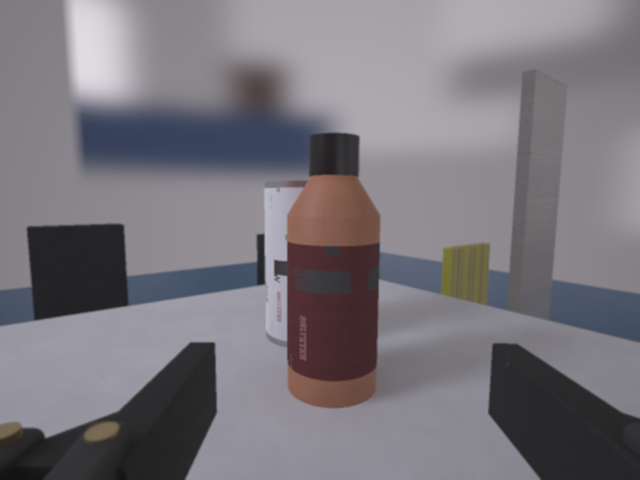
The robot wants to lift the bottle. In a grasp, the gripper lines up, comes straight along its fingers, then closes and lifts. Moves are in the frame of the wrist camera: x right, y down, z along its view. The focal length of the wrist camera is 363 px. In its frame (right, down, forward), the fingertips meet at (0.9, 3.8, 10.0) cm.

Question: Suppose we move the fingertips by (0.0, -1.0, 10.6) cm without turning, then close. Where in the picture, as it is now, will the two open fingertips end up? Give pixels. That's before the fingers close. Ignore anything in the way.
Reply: (269, 289) and (402, 290)

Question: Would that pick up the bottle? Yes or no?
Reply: Yes
